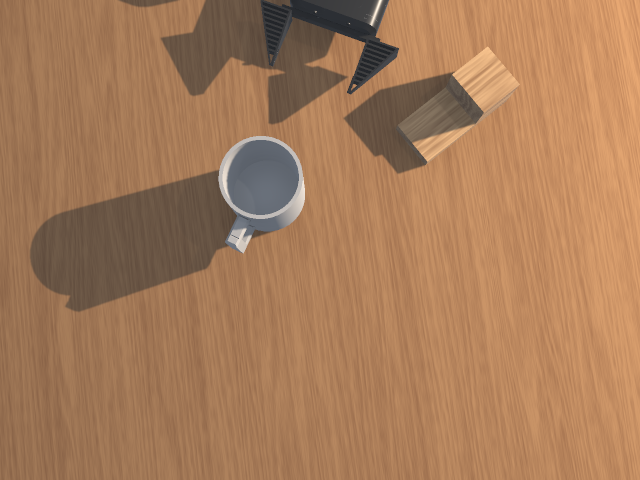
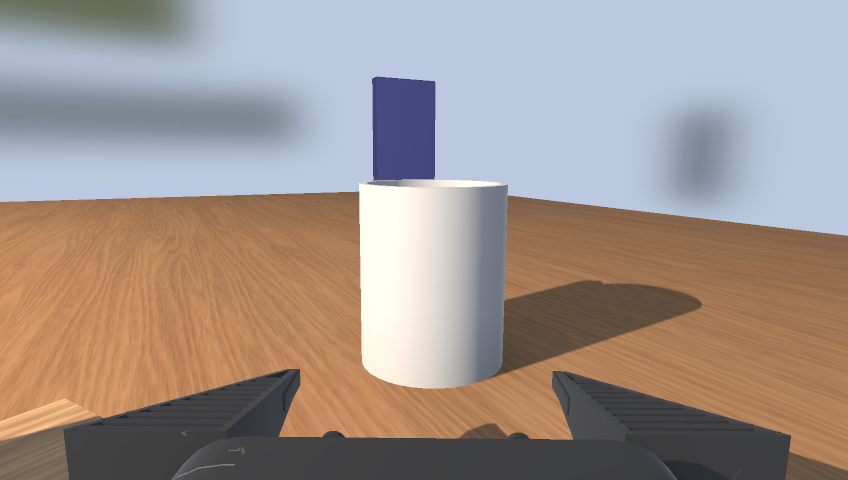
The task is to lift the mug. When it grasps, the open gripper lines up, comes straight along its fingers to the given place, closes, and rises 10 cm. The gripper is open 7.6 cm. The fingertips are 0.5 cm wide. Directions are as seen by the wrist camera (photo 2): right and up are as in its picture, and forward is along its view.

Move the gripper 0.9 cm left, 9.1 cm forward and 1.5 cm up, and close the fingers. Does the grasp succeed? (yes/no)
no

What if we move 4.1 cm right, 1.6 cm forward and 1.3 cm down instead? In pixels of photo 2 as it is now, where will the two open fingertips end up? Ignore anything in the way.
[435, 404] and [663, 406]

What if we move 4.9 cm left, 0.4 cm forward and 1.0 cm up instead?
[146, 342] and [390, 343]

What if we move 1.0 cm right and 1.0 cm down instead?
[334, 408] and [586, 411]

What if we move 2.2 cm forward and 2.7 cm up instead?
[315, 281] and [536, 283]

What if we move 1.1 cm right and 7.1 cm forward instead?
[365, 333] and [537, 335]

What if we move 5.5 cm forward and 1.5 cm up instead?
[332, 304] and [518, 306]
